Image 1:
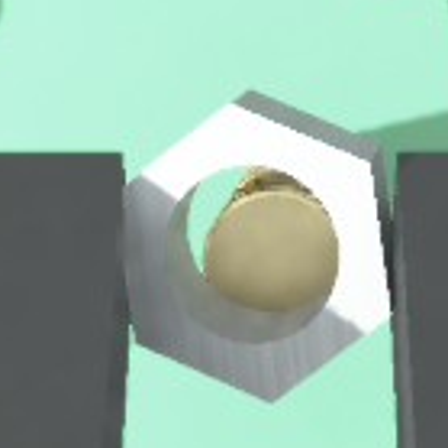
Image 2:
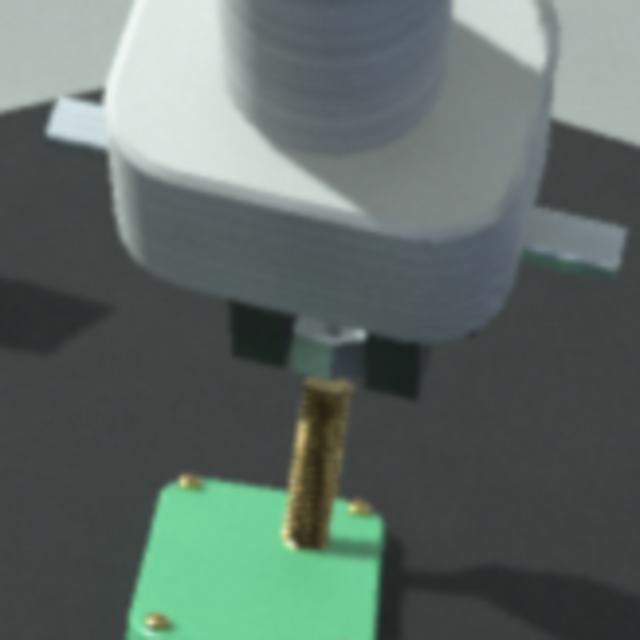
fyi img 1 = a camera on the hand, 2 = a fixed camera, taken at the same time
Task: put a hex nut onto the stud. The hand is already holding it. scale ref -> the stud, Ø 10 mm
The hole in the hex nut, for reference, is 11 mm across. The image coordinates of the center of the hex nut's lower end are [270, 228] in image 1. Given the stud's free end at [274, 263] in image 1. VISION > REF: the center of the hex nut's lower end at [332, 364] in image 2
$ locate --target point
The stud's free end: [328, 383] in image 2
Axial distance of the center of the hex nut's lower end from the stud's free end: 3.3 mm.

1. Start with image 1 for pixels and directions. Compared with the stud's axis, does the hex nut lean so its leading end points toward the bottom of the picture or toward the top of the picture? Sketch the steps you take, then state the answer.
Leading end at [270, 228]
10 mm back along its center line: [247, 259]
If it were straight, that would be at [263, 247]
The difference has a component of 11.8 px toward the bottom of the picture
At about 16.8 px/mm, that's 11.8 / 16.8 = 0.7 mm
Its back end leans asin(0.7 / 10) = 4° that way, so its leading end points toward the top of the picture
Answer: up
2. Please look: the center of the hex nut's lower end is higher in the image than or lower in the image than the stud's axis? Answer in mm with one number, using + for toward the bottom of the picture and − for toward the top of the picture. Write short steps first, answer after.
Leading end at [270, 228], stud at [274, 263]
Gap along the axis ≈ 3.3 mm
Pushed straight on, it lands at [272, 222]
Its miss has a component of 40.7 px toward the top of the picture
Scale that way ≈ 15.1 px/mm
Offset = 40.7 / 15.1 = 2.7 mm
Answer: -2.7
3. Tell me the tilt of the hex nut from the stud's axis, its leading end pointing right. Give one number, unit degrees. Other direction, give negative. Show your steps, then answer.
Leading end at [270, 228]
10 mm back along its center line: [247, 259]
If it were straight, that would be at [263, 247]
The difference has a component of 16.2 px left
At about 16.55 px/mm, that's 16.2 / 16.55 = 1.0 mm
Its back end leans asin(1.0 / 10) = 6° that way, so its leading end points right
Answer: 6
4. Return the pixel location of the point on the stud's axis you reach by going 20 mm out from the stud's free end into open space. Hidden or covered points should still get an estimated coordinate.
[259, 310]
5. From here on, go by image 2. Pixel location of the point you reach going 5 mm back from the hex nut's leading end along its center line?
[333, 342]
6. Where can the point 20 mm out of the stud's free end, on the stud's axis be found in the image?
[342, 292]
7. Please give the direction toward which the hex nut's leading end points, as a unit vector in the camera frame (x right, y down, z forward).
[-0.02, 0.96, 0.29]
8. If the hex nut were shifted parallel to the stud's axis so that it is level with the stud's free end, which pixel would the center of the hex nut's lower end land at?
[330, 379]
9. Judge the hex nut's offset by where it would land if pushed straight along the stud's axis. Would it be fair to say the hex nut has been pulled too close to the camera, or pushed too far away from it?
pushed
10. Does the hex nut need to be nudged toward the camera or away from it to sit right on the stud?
Toward it
